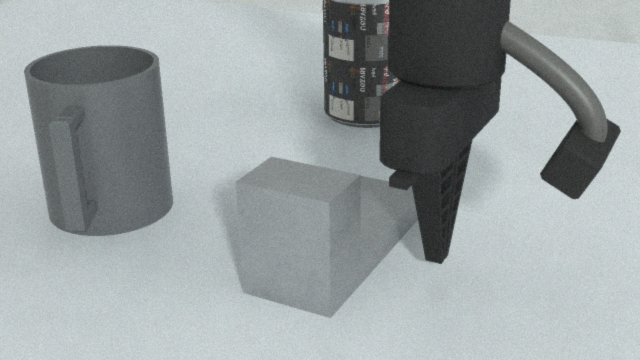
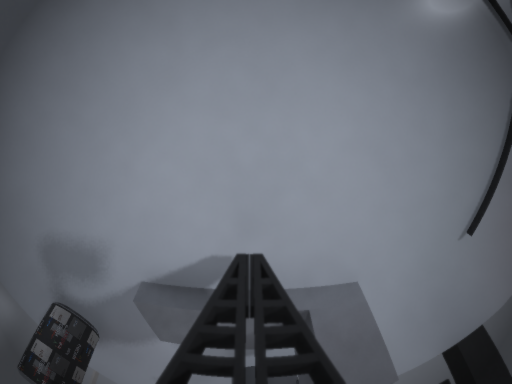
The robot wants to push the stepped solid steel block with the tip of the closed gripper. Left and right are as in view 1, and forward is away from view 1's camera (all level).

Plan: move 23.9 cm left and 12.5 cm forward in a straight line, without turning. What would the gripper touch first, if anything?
The stepped solid steel block
